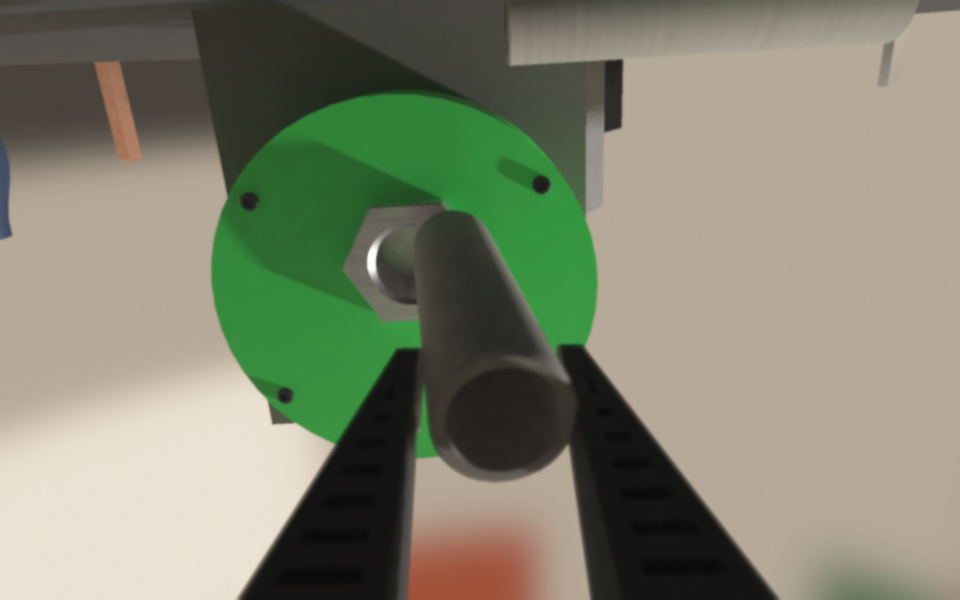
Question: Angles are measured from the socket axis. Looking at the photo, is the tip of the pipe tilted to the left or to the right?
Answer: To the left.
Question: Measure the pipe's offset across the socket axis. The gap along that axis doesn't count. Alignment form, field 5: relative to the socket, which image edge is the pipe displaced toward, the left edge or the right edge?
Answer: Right edge
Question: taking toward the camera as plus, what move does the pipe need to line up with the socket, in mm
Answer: -15.6 mm
